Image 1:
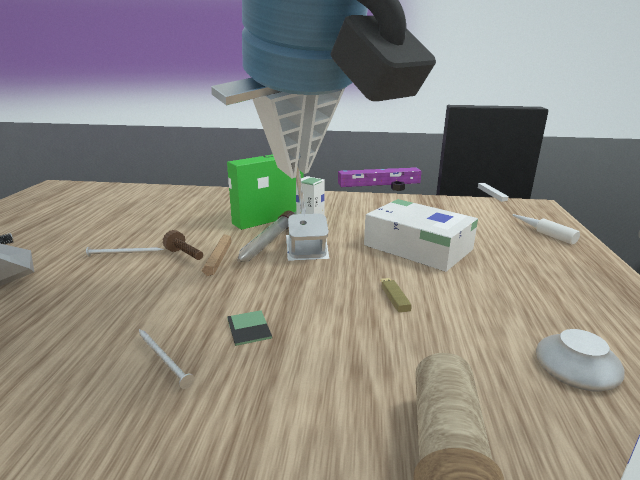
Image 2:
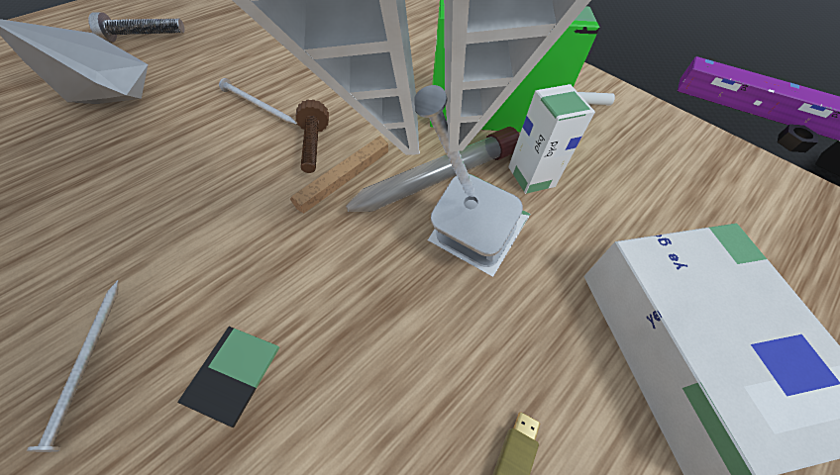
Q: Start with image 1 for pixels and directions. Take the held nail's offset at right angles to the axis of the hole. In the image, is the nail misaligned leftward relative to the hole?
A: No
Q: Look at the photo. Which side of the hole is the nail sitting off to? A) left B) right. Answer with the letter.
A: B
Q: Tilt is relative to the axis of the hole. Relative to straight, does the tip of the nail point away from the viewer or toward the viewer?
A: away
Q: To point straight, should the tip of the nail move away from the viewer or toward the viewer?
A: toward
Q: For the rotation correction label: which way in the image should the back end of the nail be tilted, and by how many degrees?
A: Right, 7°
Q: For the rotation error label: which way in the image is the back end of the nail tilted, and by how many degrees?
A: Left, 7°
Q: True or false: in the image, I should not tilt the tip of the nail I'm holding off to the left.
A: False
